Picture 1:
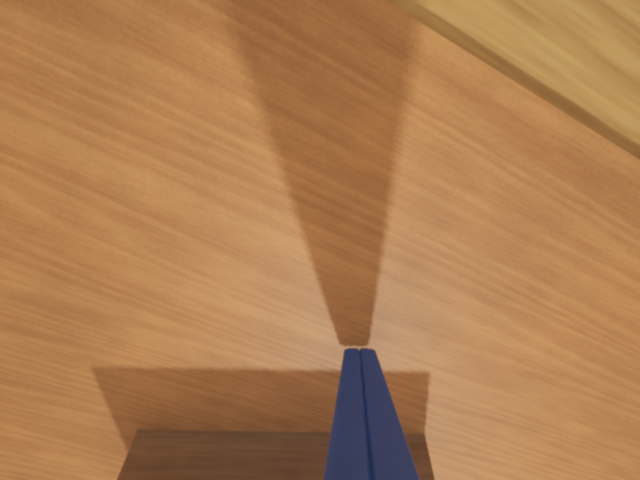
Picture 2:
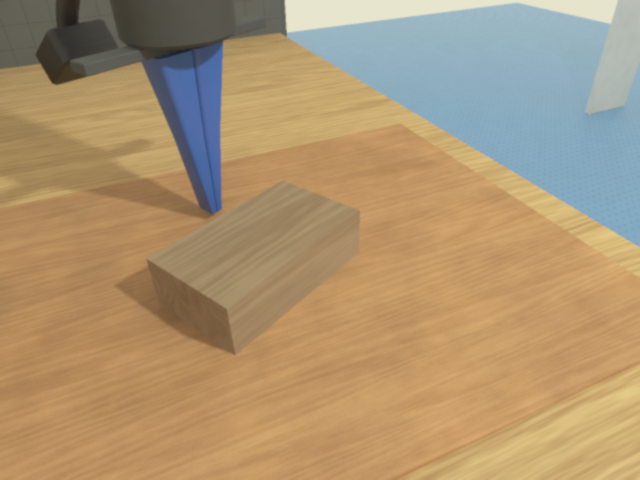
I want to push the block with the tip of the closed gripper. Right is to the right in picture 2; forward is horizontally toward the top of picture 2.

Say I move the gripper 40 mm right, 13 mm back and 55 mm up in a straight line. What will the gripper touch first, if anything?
Nothing
